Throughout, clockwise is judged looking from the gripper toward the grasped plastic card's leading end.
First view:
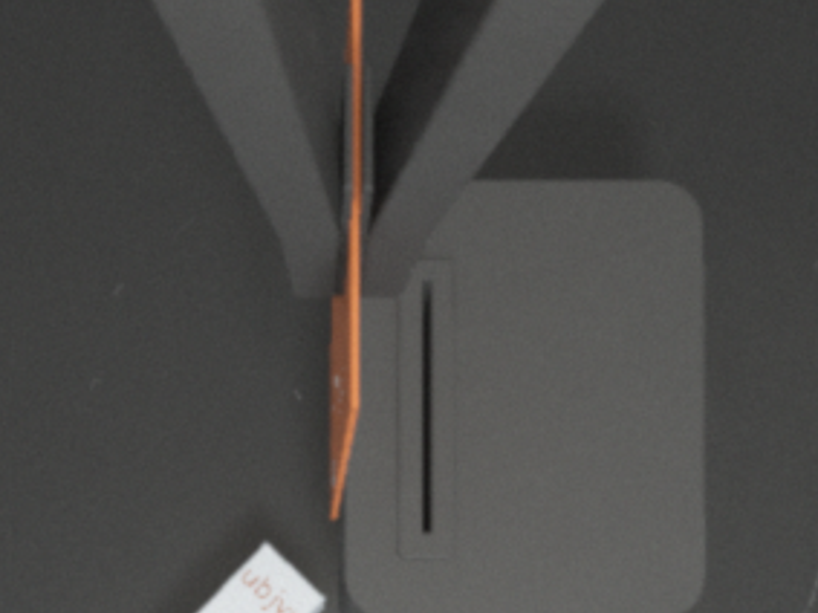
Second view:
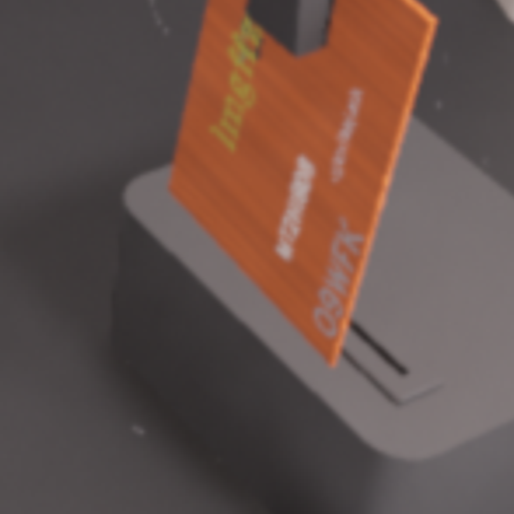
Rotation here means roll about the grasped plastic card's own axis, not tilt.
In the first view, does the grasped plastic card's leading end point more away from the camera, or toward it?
away
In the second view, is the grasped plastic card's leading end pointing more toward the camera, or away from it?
away
